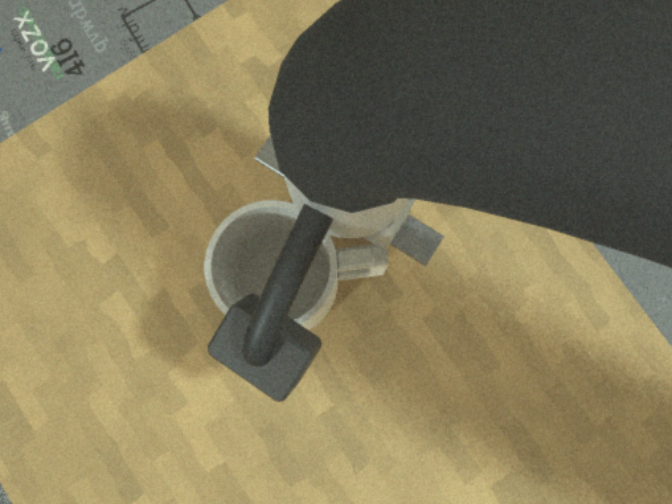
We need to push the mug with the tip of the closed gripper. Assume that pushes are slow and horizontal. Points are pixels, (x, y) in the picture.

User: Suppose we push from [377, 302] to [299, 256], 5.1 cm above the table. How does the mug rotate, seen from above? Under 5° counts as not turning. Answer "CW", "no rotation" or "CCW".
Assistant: CCW

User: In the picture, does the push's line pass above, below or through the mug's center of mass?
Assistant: Above it

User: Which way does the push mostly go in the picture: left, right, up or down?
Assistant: left
